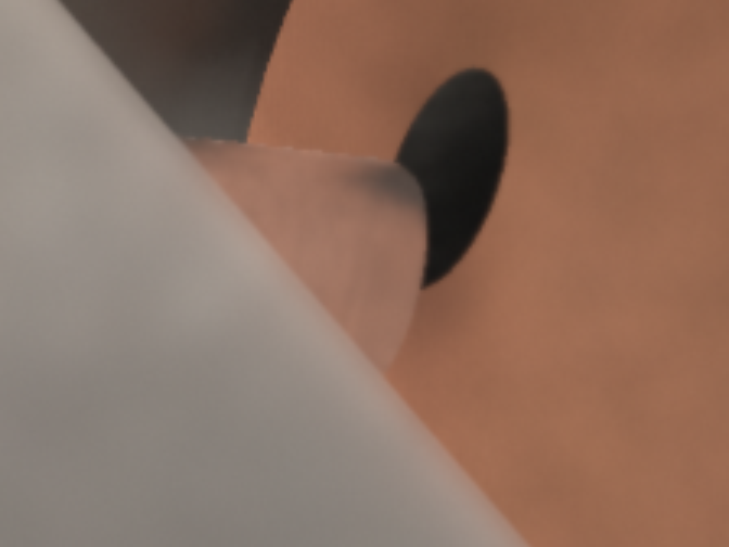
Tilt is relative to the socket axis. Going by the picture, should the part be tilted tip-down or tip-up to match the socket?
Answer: tip-up
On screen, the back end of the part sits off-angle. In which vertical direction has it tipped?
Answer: Up
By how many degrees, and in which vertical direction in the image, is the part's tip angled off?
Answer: 4° down
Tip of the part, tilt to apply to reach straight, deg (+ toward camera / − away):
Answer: 3°
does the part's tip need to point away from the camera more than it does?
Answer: no
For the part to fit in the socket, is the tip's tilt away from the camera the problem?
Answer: Yes
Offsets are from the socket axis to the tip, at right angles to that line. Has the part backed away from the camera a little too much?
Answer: Yes
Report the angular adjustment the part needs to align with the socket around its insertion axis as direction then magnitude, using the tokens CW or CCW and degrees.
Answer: CW 25
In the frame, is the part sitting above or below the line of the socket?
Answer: Below
